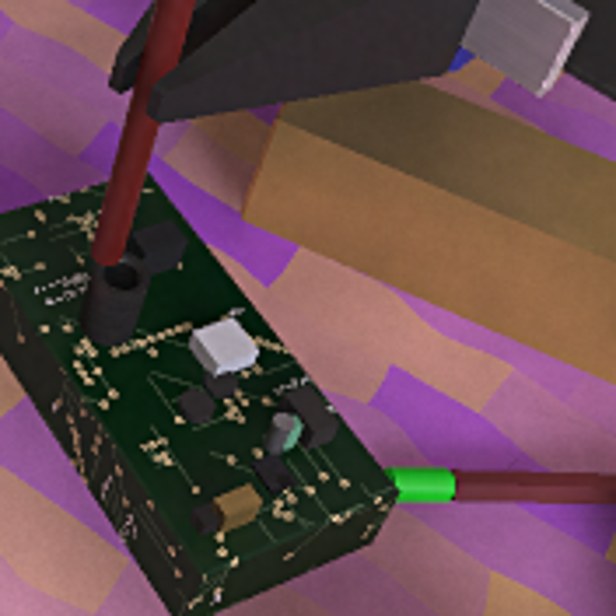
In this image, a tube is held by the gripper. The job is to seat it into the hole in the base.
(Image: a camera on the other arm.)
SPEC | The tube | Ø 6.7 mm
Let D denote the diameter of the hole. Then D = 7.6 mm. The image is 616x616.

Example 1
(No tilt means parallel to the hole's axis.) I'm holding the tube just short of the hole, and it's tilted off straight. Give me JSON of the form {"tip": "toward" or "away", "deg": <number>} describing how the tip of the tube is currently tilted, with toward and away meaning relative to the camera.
{"tip": "away", "deg": 2.0}
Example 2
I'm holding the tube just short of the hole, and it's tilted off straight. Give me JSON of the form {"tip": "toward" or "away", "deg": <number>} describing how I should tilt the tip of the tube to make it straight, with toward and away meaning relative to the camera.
{"tip": "toward", "deg": 2.0}
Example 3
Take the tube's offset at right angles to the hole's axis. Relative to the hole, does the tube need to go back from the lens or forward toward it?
Forward toward the lens, 2.4 mm.
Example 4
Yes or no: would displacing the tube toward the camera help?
Yes
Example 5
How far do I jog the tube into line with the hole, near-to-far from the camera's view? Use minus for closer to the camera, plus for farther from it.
-2.4 mm
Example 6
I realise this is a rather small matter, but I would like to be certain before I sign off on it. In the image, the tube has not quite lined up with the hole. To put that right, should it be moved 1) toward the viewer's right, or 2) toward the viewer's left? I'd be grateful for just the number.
1
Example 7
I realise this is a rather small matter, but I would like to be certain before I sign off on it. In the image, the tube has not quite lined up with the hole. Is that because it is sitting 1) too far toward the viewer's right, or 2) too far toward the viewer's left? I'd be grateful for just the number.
2
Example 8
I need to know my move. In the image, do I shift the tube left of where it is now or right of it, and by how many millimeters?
Right of it, 4.2 mm
